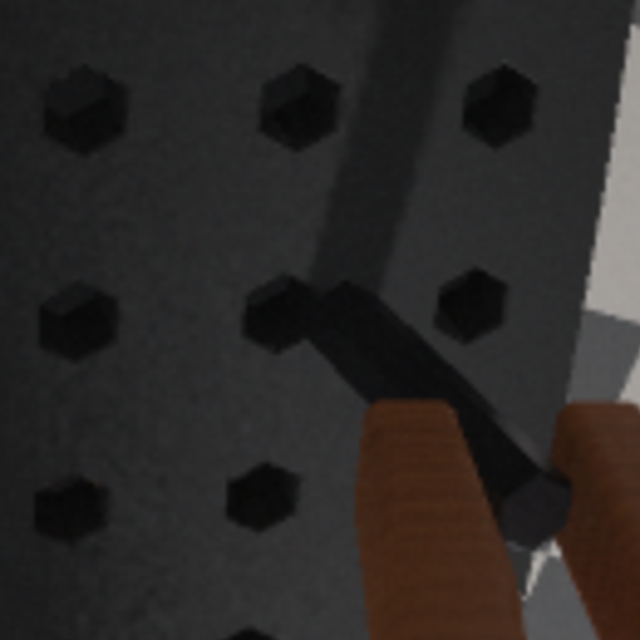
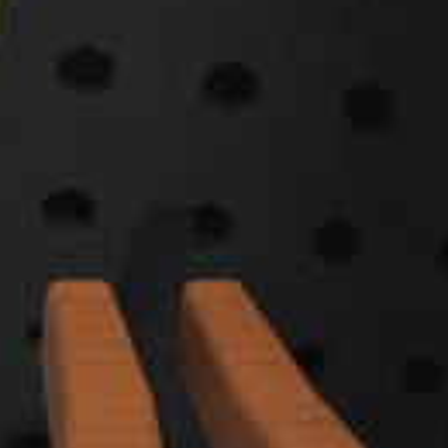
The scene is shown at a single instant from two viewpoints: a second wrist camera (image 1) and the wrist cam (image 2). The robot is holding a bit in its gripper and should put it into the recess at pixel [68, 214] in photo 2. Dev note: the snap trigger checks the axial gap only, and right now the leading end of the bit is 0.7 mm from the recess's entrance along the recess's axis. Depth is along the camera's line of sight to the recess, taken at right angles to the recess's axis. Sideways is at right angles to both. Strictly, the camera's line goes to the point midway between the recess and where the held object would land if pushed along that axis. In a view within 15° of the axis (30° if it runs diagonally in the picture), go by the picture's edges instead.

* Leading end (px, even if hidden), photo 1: (339, 315)
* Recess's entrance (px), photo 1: (472, 305)
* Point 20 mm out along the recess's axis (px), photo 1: (548, 402)
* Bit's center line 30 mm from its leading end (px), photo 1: (493, 468)
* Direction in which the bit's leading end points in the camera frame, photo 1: [-0.31, -0.50, 0.81]
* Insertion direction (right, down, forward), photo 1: [-0.15, -0.52, 0.84]
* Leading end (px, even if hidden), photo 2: (167, 226)
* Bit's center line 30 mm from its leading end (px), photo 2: (150, 328)
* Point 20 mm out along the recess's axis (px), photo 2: (71, 281)
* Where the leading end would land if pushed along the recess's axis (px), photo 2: (166, 224)
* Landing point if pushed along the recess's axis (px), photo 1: (337, 312)
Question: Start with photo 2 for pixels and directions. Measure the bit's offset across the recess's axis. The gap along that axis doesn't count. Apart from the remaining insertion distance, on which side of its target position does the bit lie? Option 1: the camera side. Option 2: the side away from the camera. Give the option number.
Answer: 2
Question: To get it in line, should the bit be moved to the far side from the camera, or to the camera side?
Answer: To the camera side, 3.7 mm.
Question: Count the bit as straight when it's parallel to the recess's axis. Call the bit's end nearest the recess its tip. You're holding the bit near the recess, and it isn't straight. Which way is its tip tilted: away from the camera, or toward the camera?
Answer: away
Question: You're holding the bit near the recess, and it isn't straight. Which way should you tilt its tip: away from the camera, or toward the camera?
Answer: toward
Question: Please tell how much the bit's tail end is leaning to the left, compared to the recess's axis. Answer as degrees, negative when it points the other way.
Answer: 9
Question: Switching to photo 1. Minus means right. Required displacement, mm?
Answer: -11.6 mm
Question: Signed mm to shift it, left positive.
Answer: -11.6 mm
